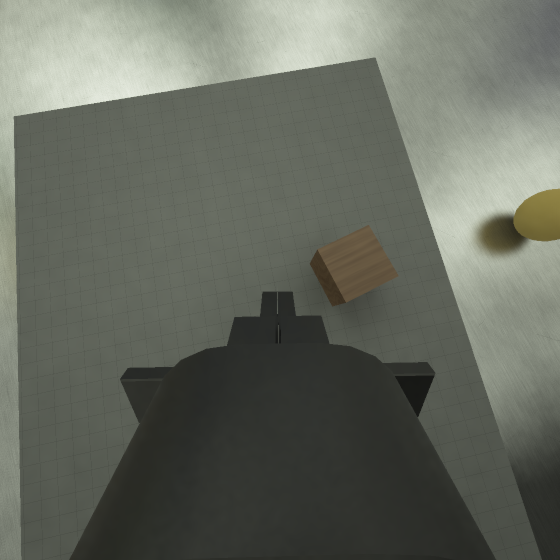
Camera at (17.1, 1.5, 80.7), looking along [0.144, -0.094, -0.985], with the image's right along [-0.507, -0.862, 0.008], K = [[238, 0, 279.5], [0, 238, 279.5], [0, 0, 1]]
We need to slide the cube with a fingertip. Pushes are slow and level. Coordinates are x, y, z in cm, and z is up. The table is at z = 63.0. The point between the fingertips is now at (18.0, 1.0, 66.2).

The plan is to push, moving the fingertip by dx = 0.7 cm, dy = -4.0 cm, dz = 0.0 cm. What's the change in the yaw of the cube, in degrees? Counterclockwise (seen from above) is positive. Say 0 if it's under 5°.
-23

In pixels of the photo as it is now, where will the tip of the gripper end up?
(327, 260)

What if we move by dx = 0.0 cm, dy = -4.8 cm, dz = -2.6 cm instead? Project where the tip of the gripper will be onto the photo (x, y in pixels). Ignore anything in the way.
(334, 272)

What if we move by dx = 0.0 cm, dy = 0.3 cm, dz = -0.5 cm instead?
(273, 305)

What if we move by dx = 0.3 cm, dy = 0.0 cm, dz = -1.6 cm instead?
(275, 300)

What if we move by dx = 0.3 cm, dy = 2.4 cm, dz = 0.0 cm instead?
(240, 319)
